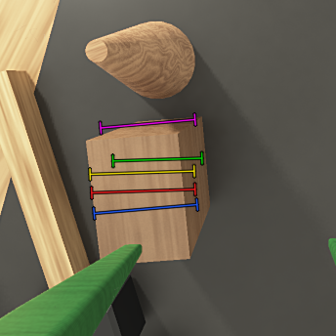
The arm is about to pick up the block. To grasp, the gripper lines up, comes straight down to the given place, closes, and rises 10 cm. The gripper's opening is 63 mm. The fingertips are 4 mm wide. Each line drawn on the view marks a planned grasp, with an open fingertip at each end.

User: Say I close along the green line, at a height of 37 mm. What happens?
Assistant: It's held firmly, and lifts cleanly.
